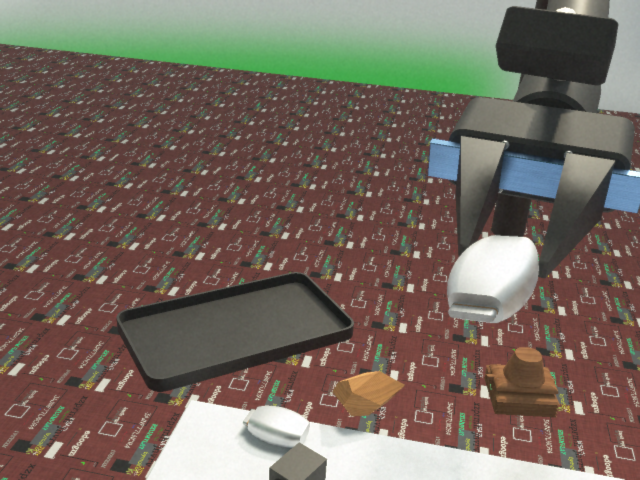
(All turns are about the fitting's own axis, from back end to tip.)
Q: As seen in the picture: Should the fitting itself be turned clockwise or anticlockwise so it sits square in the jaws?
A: Clockwise

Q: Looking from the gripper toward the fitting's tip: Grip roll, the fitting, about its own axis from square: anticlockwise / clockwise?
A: Clockwise

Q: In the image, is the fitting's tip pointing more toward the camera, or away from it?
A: Toward

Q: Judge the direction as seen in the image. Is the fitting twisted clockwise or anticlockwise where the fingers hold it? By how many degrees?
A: Anticlockwise, 14 degrees
